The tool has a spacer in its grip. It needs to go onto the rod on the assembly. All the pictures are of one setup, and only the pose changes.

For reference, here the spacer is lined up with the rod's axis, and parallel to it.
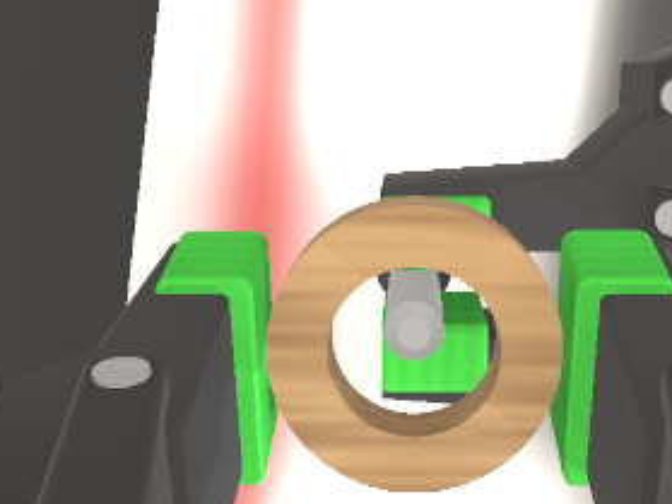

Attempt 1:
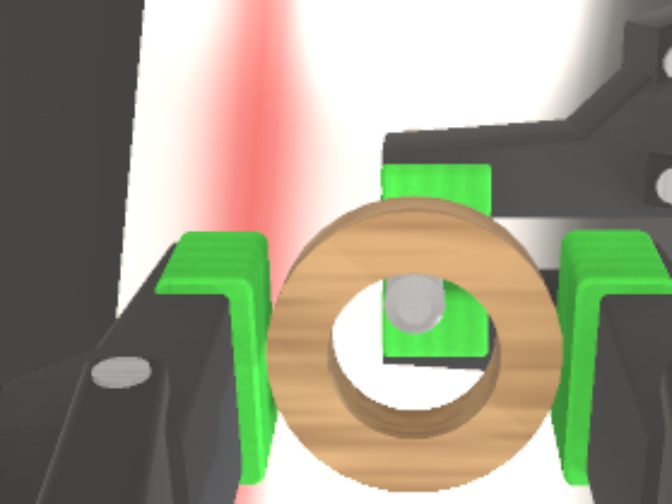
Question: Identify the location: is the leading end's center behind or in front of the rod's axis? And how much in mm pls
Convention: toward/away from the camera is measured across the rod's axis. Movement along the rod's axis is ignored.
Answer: behind, 2.4 mm

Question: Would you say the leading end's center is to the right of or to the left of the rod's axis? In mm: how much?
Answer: left, 0.1 mm

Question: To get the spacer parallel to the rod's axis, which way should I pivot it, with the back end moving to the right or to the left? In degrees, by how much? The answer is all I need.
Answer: 0 degrees

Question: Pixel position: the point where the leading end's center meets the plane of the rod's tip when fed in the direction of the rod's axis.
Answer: [414, 328]

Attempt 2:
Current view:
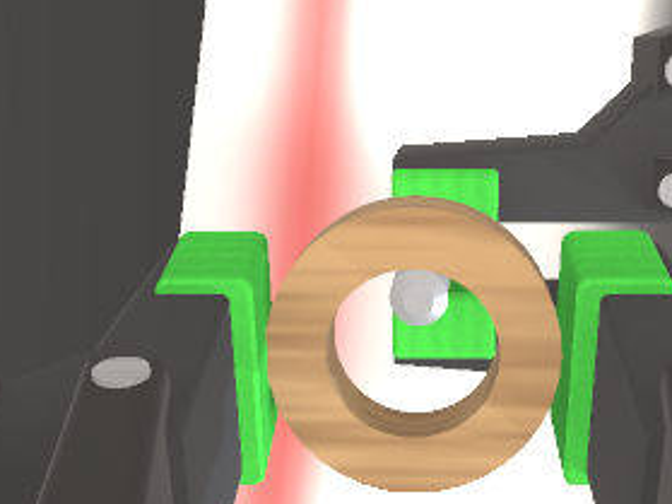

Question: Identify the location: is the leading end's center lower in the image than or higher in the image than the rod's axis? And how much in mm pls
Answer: lower, 2.5 mm

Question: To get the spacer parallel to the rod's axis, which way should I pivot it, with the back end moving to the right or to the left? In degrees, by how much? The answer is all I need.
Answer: 0 degrees

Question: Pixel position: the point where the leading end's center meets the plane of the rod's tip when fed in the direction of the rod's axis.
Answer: [417, 320]

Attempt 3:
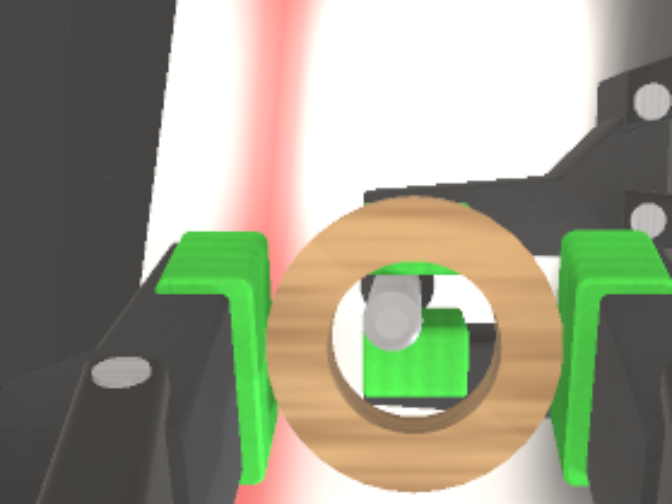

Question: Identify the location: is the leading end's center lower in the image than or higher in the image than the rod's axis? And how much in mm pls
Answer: lower, 1.1 mm

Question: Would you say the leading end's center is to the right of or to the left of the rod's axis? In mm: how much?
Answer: right, 2.6 mm

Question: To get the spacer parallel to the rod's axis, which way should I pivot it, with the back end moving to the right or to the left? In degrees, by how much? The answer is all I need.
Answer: 0 degrees

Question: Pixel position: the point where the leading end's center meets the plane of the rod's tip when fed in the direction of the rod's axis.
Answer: [413, 333]

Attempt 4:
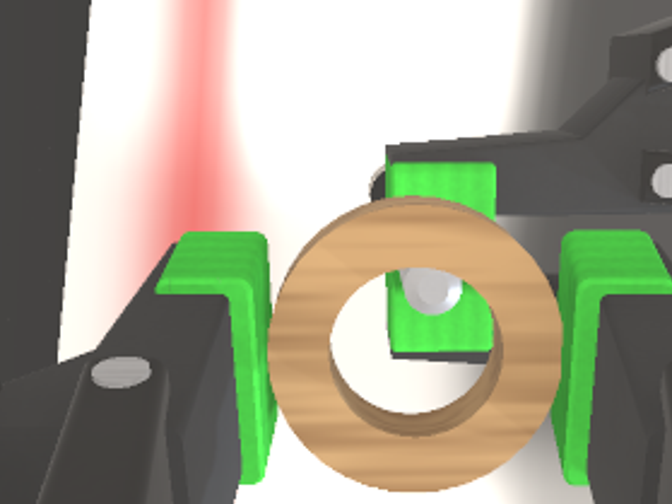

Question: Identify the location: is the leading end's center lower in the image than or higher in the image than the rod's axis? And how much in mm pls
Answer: lower, 3.7 mm

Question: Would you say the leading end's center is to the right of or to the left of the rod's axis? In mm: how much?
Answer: left, 3.1 mm

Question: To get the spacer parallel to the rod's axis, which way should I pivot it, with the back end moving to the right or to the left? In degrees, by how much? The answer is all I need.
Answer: 0 degrees

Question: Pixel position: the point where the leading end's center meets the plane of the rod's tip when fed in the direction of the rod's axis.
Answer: [408, 319]

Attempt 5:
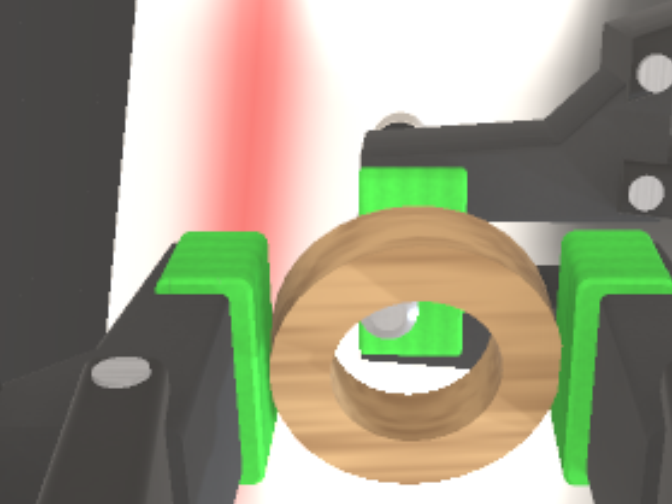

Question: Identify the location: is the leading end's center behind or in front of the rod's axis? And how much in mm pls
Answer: in front, 0.2 mm

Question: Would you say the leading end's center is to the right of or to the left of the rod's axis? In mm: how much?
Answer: right, 2.8 mm

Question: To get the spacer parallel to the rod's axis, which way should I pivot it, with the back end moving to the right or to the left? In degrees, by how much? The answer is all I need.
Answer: left, 5 degrees

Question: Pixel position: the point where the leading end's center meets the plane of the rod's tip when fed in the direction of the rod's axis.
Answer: [411, 314]

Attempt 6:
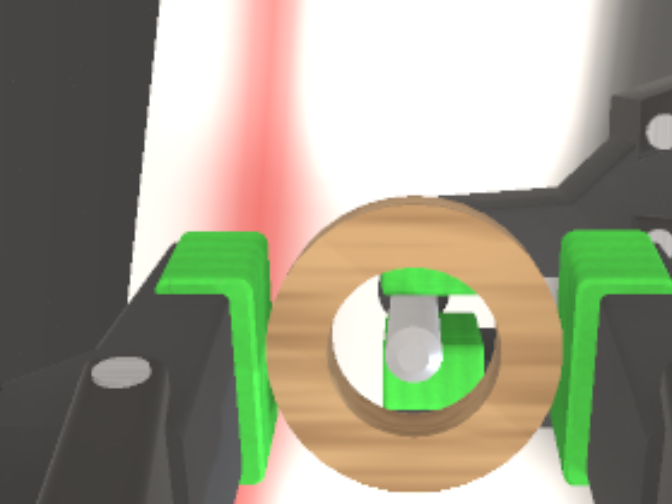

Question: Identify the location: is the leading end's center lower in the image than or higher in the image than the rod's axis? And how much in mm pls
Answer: higher, 4.8 mm

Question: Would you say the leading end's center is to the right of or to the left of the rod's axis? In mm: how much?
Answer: 0.0 mm

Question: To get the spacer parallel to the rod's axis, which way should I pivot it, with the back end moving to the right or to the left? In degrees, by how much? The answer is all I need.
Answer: 0 degrees

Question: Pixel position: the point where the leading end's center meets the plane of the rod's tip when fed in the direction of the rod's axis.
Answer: [414, 319]

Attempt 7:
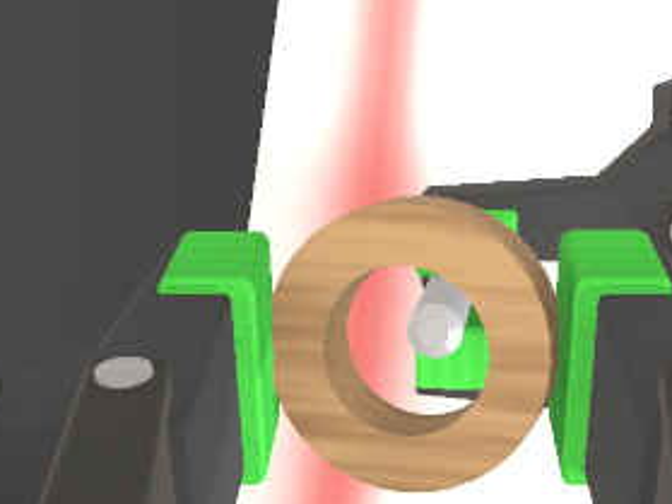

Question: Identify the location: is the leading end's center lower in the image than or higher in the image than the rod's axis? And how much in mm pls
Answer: higher, 2.8 mm

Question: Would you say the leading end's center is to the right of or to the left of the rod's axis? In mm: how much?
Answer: 0.0 mm

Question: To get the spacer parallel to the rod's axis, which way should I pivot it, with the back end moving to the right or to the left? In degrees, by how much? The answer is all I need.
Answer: right, 10 degrees

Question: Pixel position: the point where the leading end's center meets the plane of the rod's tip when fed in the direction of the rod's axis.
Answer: [433, 312]
